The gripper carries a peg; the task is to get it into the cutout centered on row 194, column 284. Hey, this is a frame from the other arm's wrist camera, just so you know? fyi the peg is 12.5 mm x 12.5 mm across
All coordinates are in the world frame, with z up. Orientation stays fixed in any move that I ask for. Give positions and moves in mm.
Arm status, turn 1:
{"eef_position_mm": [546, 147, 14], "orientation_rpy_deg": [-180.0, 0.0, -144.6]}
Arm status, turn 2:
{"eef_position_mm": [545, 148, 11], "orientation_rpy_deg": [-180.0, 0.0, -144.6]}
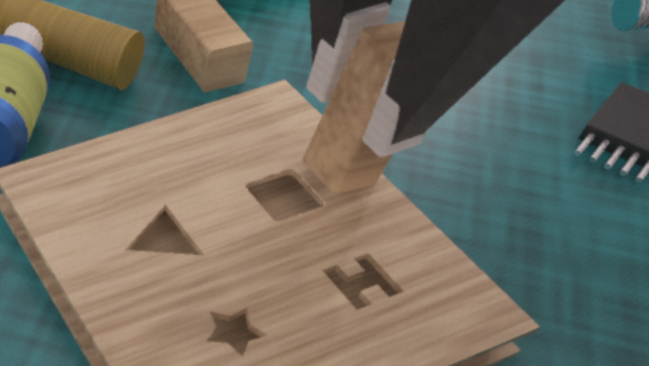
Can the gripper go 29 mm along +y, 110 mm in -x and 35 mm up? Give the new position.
[435, 177, 46]
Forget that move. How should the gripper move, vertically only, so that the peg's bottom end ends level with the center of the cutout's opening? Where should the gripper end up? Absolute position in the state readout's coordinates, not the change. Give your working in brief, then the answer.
Now at [545, 148, 11]
Move by [0, 0, -1]
x: 545 + 0 = 545
y: 148 + 0 = 148
z: 11 - 1 = 10
Final answer: [545, 148, 10]
